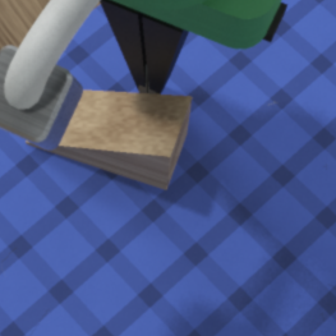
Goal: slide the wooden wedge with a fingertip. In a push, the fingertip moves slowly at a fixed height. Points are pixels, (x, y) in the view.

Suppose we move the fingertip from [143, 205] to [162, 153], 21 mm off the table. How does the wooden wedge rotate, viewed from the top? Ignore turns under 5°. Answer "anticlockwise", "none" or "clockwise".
anticlockwise
